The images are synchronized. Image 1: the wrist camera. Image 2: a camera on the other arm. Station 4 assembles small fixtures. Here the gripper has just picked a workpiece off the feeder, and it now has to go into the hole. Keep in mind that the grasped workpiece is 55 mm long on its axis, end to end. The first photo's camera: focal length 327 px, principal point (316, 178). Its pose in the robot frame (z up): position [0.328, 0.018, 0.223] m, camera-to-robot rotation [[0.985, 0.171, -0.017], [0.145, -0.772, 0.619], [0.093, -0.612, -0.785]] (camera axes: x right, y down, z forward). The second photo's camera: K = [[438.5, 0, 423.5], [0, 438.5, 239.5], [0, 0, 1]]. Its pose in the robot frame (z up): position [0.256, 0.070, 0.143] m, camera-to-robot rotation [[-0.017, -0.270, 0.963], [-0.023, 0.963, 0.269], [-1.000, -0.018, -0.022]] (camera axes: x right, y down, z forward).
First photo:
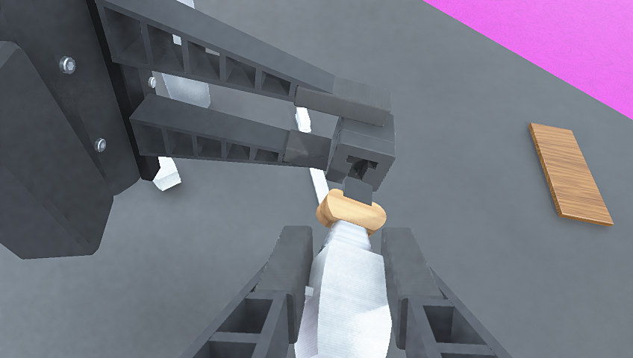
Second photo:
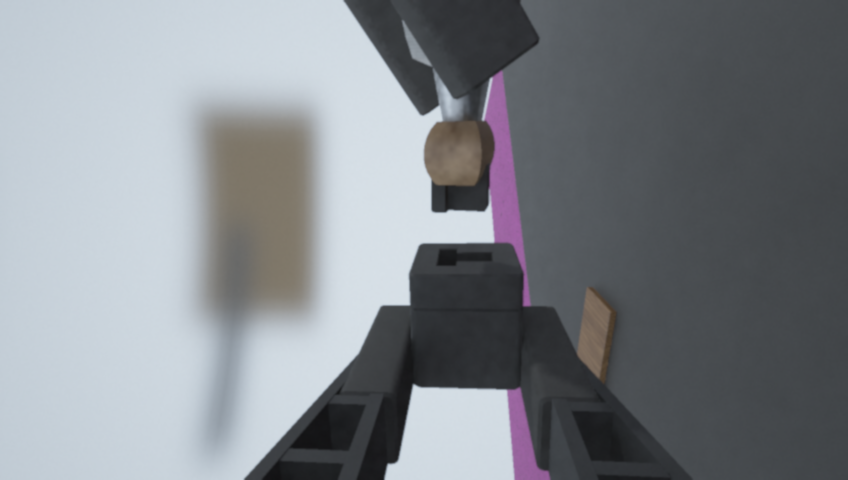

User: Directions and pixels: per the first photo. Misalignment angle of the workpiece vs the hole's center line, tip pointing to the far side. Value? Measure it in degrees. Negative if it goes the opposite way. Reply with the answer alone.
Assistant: -1
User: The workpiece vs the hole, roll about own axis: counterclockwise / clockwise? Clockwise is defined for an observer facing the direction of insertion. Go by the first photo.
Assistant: Clockwise
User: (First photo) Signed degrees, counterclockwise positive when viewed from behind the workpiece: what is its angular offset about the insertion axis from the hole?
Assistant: -10
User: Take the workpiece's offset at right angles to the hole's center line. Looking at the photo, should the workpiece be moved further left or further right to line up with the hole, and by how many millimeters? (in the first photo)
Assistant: Further right, 1 mm
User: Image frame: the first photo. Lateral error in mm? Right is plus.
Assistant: -1 mm
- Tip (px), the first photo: (352, 188)
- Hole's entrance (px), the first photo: (358, 169)
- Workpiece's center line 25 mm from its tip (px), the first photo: (347, 253)
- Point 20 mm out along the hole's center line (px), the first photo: (355, 213)
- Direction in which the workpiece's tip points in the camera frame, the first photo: [0.14, -0.75, 0.65]
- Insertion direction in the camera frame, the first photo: [0.14, -0.74, 0.66]
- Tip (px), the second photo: (462, 208)
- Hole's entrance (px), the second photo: (465, 256)
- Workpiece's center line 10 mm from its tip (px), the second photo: (462, 156)
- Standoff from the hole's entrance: 10 mm
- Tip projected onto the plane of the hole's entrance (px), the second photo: (462, 259)
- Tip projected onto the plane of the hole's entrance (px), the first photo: (354, 167)
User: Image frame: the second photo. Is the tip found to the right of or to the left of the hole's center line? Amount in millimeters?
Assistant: Left, 1 mm
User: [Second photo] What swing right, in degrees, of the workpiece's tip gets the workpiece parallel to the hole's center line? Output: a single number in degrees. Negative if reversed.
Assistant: 1
